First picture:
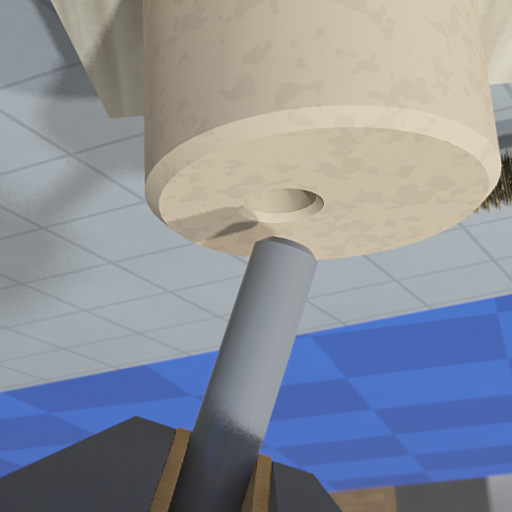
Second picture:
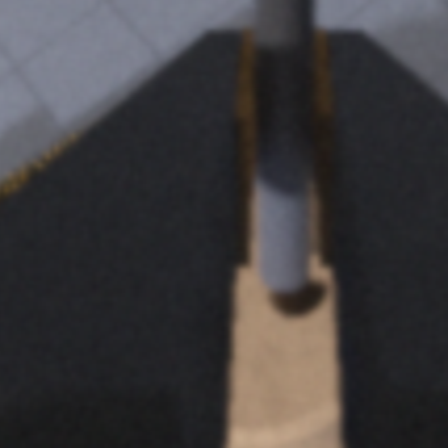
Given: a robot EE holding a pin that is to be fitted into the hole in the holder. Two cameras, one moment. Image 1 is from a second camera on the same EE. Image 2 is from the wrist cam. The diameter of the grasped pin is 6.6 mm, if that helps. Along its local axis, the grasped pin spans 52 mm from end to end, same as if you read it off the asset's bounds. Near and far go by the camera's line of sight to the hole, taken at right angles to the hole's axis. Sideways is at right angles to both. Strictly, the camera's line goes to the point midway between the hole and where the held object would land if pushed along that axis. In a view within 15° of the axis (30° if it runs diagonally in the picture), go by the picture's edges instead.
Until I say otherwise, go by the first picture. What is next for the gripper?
Tilt the pin's back end 21° right and 5° to the near side, pivoting on its leading end. Move the pin 0.5 mm left and 0.5 mm to the far side. Then slide it straight in.

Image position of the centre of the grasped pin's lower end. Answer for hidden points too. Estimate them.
(288, 246)

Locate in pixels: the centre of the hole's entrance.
(280, 206)

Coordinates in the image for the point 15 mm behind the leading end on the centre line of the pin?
(241, 391)

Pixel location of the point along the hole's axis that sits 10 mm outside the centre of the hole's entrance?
(286, 300)

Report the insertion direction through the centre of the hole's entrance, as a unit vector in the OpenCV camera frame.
[-0.06, -0.92, 0.38]

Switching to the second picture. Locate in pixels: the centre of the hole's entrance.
(300, 285)

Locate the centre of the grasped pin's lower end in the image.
(284, 273)

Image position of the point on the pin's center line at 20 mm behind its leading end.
(284, 164)

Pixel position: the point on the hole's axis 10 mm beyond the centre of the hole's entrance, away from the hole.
(272, 246)

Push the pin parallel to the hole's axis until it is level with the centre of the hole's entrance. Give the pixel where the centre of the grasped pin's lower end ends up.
(297, 290)

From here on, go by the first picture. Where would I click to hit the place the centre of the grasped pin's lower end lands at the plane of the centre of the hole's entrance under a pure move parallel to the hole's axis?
(285, 203)
